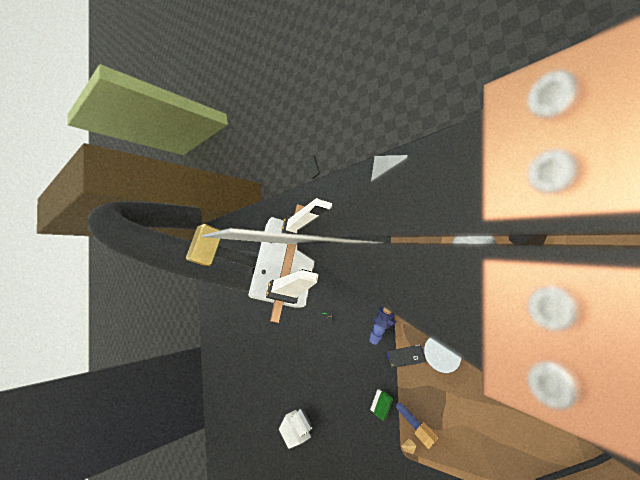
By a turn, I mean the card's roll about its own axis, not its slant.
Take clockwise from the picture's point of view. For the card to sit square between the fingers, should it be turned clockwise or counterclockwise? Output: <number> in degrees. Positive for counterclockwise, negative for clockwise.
5
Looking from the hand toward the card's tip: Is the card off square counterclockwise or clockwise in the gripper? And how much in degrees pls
5° clockwise
